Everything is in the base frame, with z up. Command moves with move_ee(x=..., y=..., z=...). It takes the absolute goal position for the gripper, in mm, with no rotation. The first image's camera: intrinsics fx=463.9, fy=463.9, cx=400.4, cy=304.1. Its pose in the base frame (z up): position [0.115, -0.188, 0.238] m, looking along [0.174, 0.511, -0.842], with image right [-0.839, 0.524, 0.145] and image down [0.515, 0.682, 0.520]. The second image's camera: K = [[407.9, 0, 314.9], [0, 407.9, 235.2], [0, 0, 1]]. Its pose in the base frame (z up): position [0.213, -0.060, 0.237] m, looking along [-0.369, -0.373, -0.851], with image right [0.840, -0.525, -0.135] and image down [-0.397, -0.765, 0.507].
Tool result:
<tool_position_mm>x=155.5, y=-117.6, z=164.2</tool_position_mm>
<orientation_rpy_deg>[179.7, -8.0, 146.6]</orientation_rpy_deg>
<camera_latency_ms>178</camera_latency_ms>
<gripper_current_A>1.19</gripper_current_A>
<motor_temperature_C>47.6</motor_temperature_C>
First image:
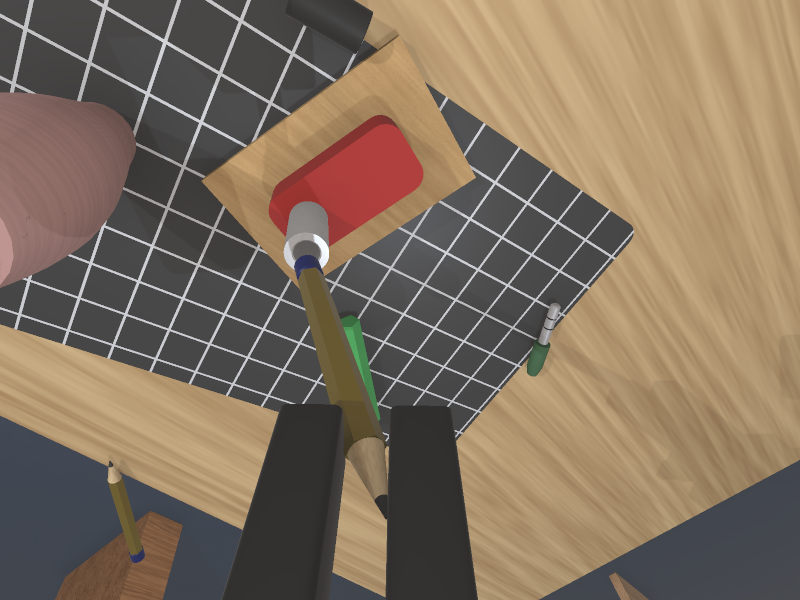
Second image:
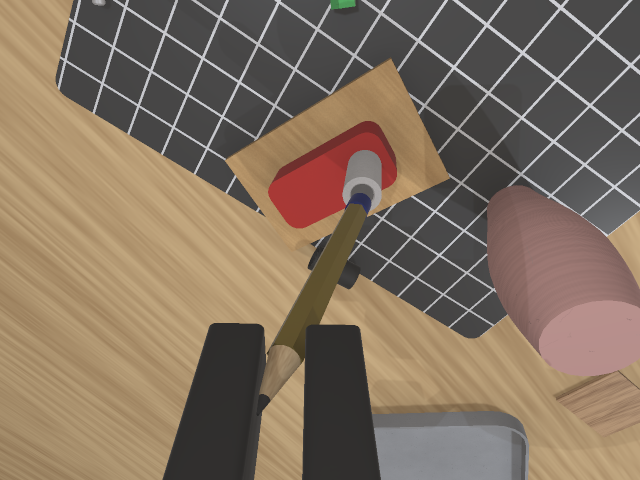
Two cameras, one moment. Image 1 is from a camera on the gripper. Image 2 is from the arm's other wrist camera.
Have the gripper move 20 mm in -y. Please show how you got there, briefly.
Now at x=155.5, y=-117.6, z=164.2
Move by x=0.0, y=-20.0, z=0.0
x: 155.5 + 0.0 = 155.5
y: -117.6 - 20.0 = -137.6
z: 164.2 + 0.0 = 164.2
Final answer: move_ee(x=155.5, y=-137.6, z=164.2)
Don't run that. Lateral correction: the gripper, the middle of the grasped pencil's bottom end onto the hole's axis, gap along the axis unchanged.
move_ee(x=155.3, y=-118.4, z=164.2)
